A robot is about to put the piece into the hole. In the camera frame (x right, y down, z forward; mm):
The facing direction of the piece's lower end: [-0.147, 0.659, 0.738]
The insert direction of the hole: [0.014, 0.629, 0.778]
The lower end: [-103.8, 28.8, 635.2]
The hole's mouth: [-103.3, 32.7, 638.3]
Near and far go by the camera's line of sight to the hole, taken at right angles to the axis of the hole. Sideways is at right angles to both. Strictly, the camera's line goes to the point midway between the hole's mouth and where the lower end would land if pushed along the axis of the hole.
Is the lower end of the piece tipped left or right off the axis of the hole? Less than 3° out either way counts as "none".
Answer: left

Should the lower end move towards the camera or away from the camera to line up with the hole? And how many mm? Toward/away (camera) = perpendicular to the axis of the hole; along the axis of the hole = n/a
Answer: 1.1 mm towards

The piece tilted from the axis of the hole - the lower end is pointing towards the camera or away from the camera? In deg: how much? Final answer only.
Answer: 0°
